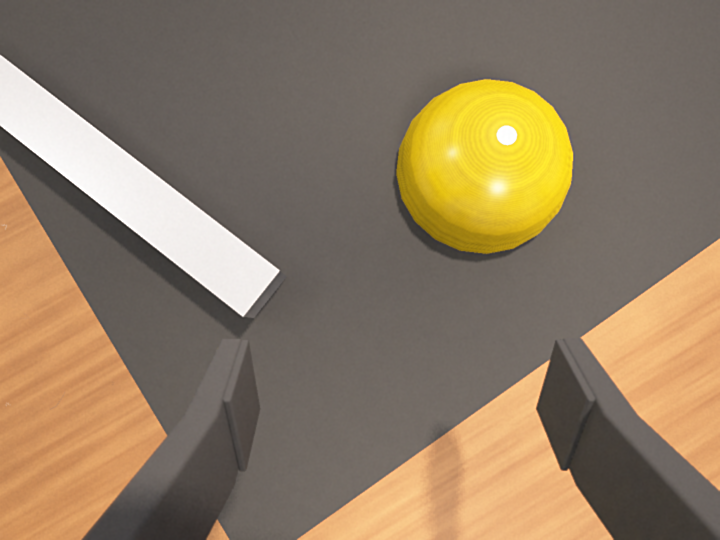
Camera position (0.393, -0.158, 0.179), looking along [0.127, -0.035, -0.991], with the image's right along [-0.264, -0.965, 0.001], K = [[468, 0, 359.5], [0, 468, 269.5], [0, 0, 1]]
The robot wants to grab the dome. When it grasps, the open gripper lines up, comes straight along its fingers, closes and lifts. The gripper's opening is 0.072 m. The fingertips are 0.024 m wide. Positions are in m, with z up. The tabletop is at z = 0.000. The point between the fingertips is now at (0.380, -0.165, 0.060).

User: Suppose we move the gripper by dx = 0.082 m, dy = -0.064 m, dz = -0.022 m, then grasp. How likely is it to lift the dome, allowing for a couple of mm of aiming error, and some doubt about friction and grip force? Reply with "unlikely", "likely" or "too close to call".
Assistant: unlikely

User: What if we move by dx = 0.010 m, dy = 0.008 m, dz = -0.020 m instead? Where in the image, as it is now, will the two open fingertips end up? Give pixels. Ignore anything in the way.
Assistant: (235, 344) and (480, 343)

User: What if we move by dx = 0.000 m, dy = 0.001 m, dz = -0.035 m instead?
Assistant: (276, 366) and (499, 365)

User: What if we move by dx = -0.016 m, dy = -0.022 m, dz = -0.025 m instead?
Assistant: (358, 401) and (598, 401)

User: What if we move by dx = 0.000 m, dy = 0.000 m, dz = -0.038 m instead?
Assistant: (280, 364) and (499, 364)

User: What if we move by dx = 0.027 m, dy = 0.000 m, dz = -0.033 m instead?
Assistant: (258, 286) and (479, 285)

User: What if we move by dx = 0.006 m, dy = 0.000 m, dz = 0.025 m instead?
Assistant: (219, 354) and (583, 354)
